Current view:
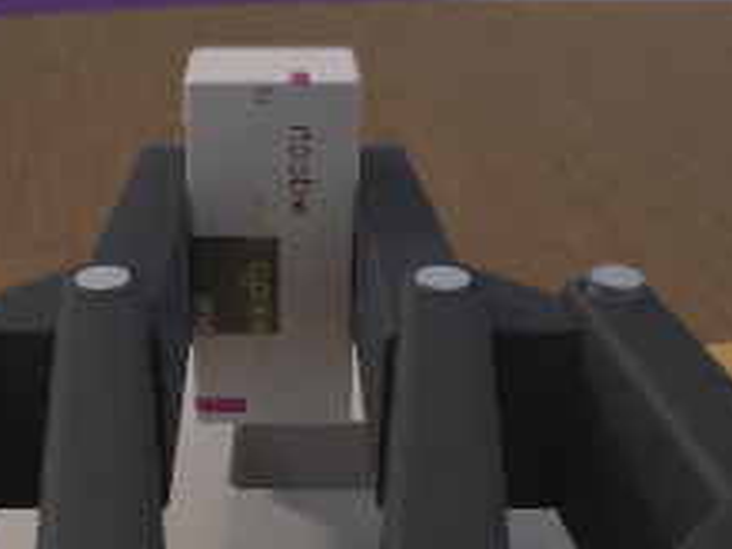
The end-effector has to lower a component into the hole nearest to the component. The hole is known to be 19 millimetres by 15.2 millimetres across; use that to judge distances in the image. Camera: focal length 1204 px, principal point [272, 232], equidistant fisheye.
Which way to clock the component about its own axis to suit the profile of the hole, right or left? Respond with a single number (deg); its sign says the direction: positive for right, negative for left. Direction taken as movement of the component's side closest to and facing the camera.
-1.9
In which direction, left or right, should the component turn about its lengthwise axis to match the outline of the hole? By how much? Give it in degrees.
left, 1.9°
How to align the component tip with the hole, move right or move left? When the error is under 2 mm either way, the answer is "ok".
right
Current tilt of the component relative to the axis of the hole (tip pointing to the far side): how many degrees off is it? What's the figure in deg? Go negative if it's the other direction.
0.0
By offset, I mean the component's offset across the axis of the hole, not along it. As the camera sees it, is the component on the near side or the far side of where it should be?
the far side
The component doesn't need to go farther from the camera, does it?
No, it doesn't.
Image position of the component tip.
[272, 394]
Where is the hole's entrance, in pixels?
[310, 454]
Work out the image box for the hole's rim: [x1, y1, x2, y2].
[227, 419, 392, 491]
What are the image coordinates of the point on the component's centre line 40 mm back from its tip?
[272, 70]
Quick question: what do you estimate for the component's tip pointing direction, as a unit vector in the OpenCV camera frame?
[0.00, 0.92, 0.39]
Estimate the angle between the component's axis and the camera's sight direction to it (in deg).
59.3°
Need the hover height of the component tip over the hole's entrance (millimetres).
7 mm
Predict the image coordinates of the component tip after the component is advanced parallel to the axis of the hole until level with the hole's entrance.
[272, 441]
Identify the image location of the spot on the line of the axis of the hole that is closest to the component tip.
[311, 406]
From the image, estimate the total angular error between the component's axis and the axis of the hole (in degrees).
0.0°
